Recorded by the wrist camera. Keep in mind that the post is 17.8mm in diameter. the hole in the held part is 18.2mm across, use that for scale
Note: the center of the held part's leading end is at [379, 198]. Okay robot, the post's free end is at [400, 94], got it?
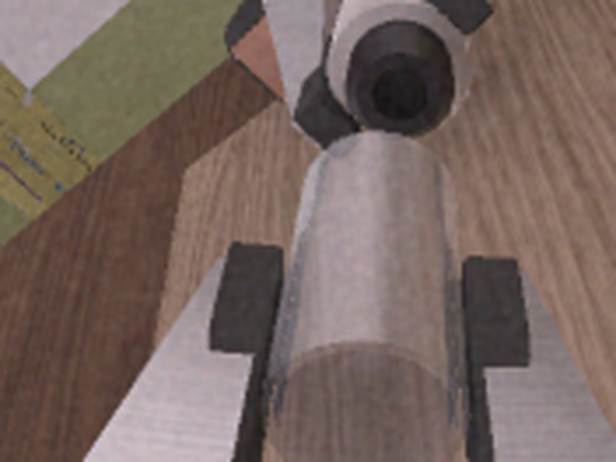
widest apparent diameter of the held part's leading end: 152 px
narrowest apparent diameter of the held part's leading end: 129 px
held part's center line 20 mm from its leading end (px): [373, 281]
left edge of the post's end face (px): [356, 92]
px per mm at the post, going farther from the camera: 6.0
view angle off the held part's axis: 30.2°
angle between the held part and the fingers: 1.7°
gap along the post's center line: 26.5 mm
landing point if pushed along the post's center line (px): [383, 129]
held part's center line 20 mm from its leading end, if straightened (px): [375, 267]
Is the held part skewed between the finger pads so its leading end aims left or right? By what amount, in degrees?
0.7° right
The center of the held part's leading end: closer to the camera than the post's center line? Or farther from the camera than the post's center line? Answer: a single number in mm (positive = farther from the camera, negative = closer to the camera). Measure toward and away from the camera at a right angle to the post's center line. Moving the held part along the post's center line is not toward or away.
5.9
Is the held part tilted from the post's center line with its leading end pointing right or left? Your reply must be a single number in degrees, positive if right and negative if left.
0.5
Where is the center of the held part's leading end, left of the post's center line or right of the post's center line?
left
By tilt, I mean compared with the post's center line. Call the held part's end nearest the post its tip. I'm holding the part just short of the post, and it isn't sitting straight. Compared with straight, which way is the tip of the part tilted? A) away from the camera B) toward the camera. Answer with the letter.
B
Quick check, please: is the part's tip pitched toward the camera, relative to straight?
Yes
